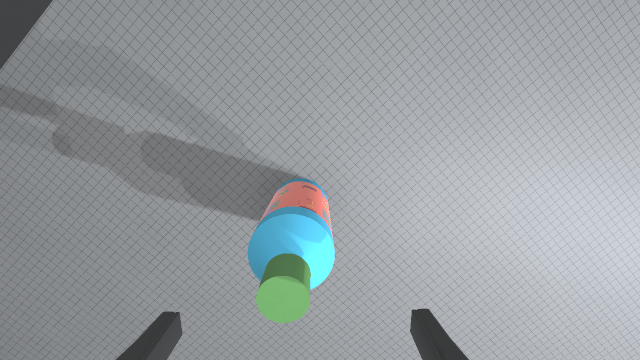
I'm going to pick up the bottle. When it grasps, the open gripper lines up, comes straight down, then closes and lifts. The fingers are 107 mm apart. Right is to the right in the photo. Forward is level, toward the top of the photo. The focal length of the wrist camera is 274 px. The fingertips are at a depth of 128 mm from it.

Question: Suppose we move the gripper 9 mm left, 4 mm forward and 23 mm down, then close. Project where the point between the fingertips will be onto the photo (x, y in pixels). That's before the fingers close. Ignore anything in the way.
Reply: (282, 284)

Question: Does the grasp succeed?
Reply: Yes.

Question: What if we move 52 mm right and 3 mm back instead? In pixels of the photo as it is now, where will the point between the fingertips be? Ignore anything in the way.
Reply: (407, 325)
